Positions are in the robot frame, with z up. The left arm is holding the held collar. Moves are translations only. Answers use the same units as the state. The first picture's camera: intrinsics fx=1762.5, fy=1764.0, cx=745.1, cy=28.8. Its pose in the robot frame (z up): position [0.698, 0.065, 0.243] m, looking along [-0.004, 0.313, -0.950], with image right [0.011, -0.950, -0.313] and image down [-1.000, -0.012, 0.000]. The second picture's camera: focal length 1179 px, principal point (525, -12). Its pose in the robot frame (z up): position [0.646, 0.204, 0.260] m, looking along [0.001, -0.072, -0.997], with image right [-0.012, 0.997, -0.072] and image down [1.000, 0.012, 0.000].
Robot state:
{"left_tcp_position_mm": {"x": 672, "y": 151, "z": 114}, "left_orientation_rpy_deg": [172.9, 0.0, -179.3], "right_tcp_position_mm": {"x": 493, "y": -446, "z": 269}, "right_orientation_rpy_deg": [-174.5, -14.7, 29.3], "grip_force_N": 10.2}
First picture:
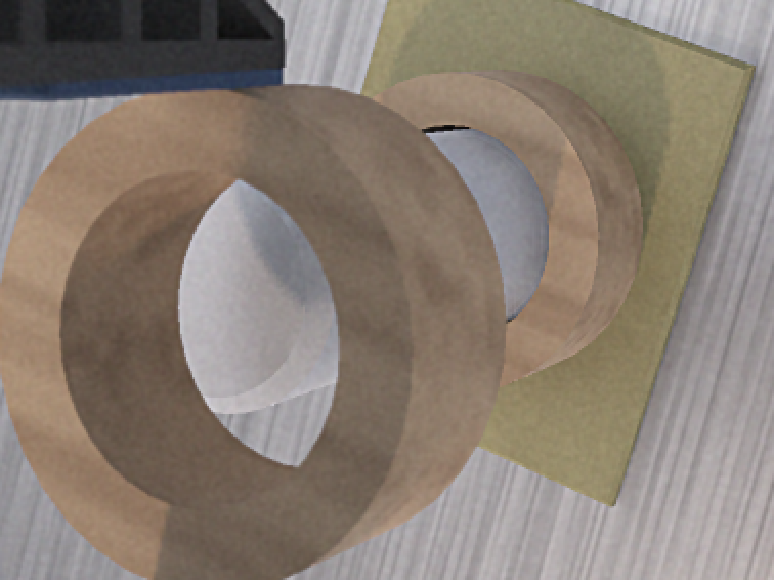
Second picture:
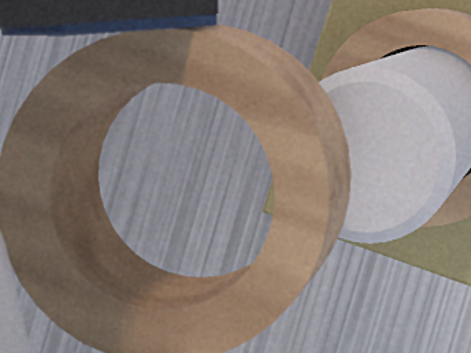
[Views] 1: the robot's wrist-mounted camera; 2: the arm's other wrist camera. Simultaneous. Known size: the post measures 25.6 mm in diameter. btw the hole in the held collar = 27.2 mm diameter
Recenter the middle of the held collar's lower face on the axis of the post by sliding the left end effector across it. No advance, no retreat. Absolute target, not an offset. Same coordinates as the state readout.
{"x": 671, "y": 170, "z": 114}
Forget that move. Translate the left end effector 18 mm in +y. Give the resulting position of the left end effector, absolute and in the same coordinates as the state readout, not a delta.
{"x": 672, "y": 169, "z": 114}
